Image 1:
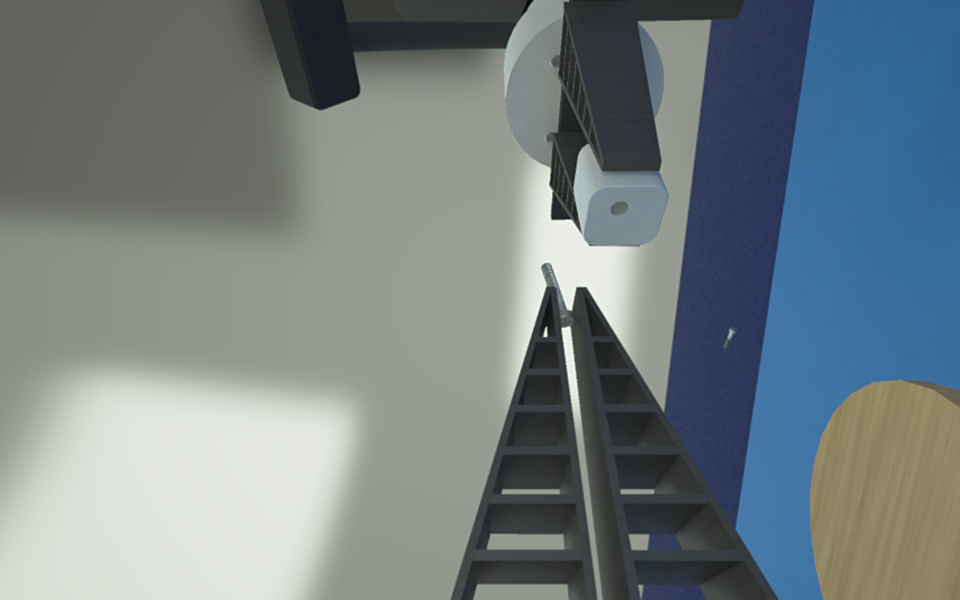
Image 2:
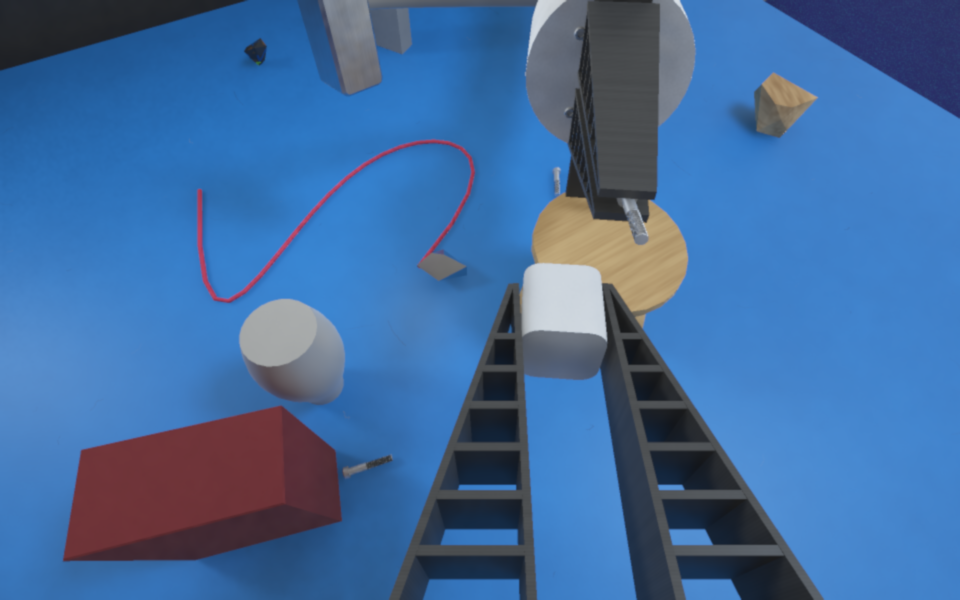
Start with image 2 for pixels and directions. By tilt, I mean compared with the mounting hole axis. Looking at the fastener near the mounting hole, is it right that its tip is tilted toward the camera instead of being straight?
Yes
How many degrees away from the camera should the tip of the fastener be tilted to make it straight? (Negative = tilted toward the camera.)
8.2°
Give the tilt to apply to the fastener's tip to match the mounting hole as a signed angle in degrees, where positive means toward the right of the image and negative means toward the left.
-3.6°
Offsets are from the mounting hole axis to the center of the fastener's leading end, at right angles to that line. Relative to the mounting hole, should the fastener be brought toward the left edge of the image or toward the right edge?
It should be brought toward the left edge.
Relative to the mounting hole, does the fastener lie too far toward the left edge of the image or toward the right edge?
It lies too far toward the right edge.
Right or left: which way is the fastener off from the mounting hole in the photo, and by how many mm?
Right, 28 mm
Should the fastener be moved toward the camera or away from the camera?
away from the camera
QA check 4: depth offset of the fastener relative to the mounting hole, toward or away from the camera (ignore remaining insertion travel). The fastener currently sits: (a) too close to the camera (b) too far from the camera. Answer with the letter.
a
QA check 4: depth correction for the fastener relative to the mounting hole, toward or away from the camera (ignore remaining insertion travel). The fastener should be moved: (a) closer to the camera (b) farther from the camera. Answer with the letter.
b
